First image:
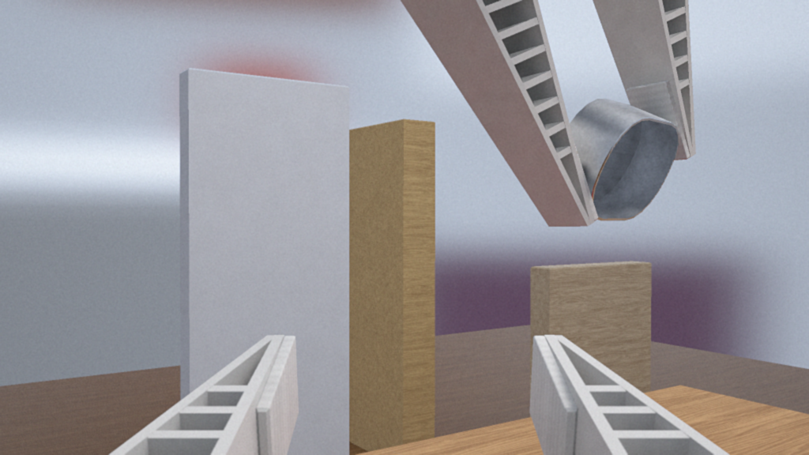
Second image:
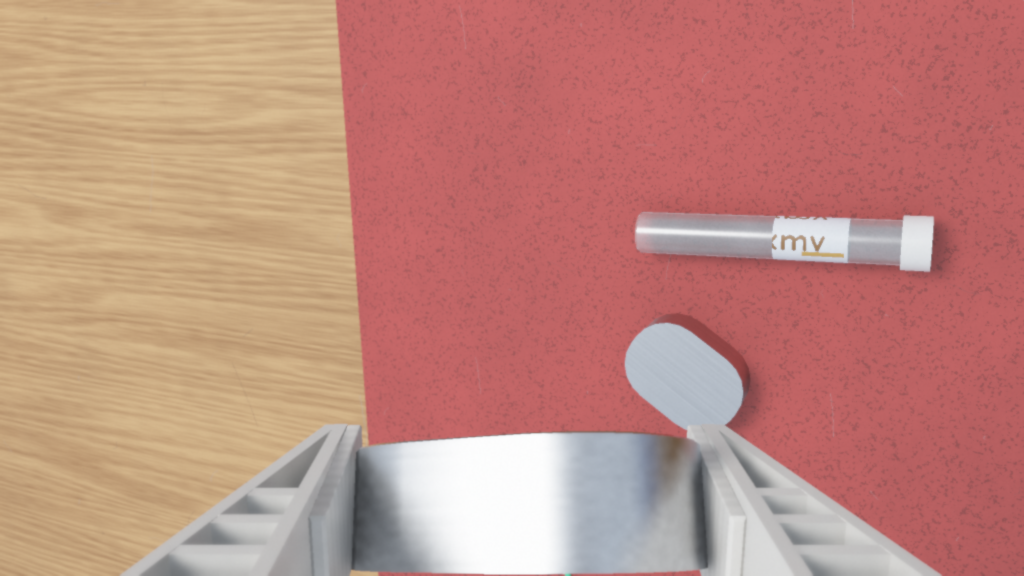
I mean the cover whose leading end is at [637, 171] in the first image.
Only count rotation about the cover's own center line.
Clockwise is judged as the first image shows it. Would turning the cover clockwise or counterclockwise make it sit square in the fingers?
Counterclockwise
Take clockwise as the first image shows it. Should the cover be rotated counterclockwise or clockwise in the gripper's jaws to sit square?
Counterclockwise
